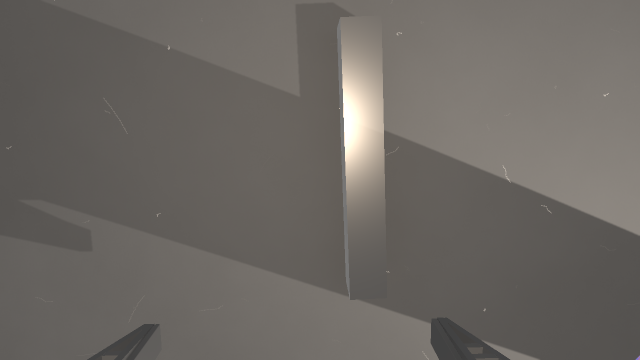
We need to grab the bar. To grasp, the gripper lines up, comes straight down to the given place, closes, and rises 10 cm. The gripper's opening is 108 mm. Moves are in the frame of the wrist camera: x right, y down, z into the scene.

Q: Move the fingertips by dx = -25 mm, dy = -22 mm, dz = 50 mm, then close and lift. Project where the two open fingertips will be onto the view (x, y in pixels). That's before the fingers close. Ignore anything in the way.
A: (149, 257) and (356, 253)

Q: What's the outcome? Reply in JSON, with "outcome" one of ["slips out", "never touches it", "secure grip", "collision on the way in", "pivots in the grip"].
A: {"outcome": "collision on the way in"}

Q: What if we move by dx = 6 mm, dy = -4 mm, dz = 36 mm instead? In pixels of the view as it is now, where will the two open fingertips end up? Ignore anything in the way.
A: (201, 299) and (422, 295)

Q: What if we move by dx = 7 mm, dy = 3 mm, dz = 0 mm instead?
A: (178, 343) and (447, 337)

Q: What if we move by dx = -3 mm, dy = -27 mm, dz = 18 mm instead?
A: (169, 261) and (412, 256)

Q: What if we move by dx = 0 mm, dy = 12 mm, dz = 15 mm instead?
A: (174, 350) and (421, 344)
